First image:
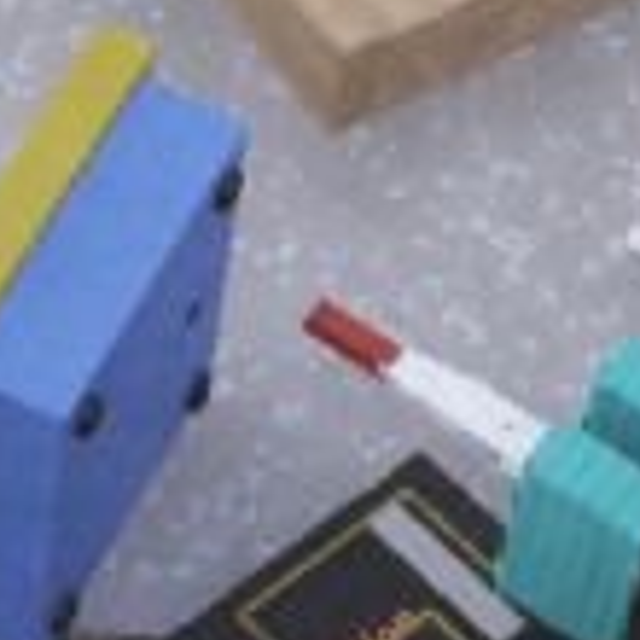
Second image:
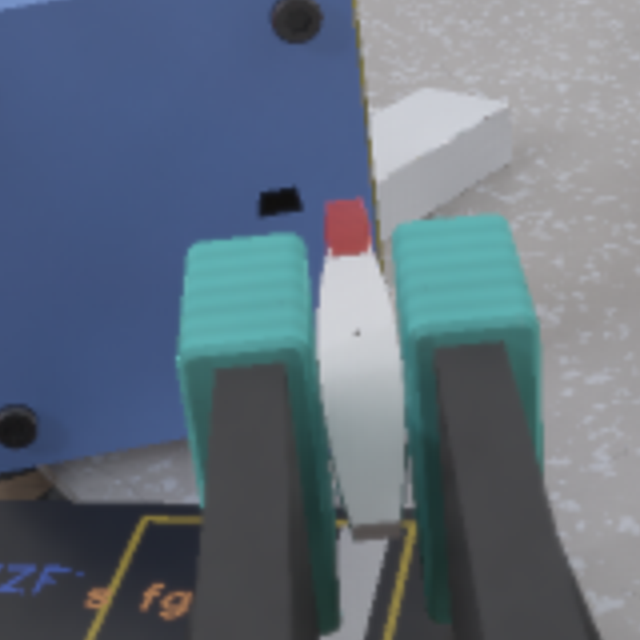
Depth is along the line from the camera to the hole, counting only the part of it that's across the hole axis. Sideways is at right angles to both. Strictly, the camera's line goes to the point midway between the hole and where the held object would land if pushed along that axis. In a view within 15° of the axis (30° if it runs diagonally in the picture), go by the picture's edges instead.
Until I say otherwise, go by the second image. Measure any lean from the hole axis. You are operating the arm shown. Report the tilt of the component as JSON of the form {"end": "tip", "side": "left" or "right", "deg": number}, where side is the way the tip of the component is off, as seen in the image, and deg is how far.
{"end": "tip", "side": "right", "deg": 9}

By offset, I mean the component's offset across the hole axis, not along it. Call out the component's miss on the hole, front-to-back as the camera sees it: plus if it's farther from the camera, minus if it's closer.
-1.9 mm

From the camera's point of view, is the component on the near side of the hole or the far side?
The near side.

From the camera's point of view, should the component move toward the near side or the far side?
Toward the far side.

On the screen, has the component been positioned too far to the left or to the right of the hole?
It has been positioned too far to the right.

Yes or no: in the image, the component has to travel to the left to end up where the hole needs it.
Yes

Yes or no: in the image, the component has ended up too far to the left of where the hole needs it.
No
